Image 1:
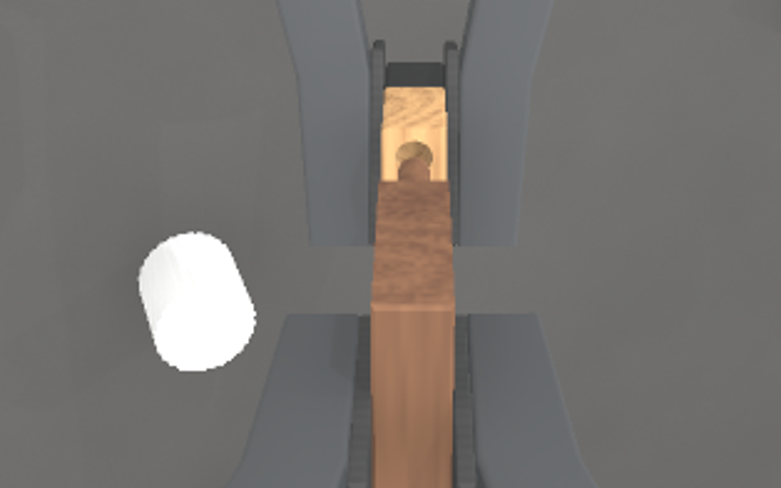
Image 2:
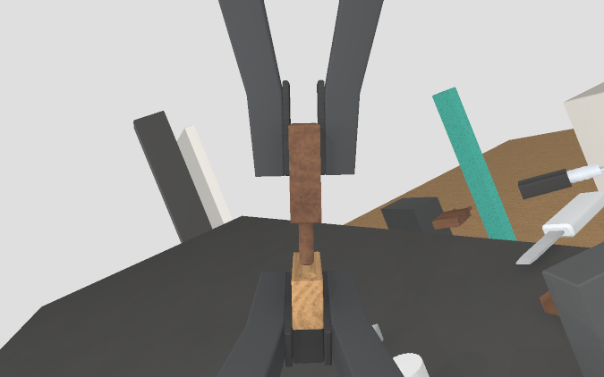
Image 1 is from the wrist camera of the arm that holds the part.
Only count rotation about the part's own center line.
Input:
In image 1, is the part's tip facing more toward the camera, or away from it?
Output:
away
